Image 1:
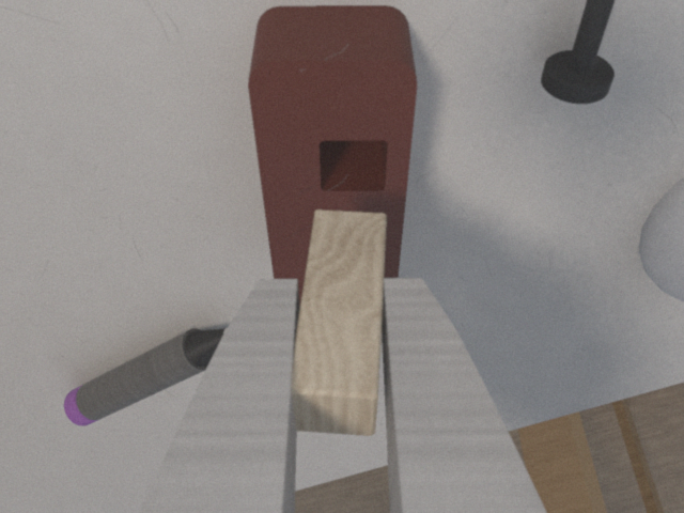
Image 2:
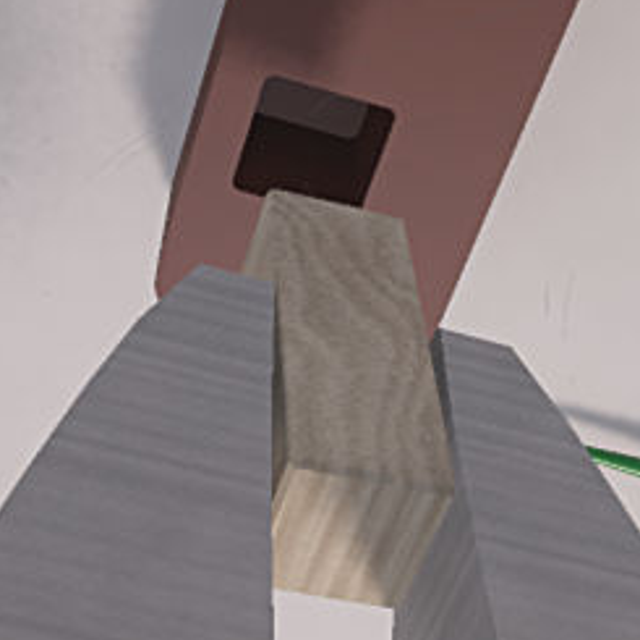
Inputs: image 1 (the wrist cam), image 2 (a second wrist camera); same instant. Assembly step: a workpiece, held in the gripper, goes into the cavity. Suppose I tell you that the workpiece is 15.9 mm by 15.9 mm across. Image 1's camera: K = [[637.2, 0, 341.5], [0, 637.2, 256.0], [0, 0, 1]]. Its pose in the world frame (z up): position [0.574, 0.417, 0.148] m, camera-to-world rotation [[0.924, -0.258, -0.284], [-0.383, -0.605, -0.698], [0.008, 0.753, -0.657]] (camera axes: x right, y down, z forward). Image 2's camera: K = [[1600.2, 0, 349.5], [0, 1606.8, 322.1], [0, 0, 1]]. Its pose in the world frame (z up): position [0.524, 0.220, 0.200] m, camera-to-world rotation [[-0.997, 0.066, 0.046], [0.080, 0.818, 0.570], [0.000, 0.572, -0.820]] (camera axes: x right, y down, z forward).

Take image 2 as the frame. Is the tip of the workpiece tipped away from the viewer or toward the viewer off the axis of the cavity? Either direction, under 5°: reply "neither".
neither
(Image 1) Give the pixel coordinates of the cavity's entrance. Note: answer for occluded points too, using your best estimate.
(353, 166)
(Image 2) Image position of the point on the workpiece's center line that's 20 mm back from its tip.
(329, 367)
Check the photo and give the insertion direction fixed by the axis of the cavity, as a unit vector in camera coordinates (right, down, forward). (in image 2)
[0.00, -0.57, 0.82]
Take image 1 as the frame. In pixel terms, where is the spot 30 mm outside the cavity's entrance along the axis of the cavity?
(355, 255)
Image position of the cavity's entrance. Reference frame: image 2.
(312, 150)
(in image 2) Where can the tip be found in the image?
(316, 258)
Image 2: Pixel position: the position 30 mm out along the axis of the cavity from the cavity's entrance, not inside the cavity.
(307, 283)
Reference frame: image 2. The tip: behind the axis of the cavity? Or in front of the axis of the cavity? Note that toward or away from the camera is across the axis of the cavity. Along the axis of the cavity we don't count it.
behind
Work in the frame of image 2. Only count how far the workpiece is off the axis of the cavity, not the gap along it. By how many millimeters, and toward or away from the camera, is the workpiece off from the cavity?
0.7 mm away from the camera.
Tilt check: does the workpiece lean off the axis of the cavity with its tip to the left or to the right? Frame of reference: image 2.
left
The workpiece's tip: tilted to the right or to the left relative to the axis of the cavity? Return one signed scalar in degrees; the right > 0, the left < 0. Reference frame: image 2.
-4.8
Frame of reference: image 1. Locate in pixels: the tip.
(350, 234)
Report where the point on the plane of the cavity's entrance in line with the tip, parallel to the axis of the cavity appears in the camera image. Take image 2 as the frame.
(319, 155)
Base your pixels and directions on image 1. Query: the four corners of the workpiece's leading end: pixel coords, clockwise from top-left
(318, 210), (383, 213), (380, 256), (319, 253)
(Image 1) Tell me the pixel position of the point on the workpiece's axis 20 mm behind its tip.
(343, 304)
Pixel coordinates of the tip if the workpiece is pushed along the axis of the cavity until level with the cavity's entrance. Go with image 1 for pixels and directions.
(348, 165)
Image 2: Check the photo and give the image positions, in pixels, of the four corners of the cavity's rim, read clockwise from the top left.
(266, 72), (398, 110), (356, 223), (229, 188)
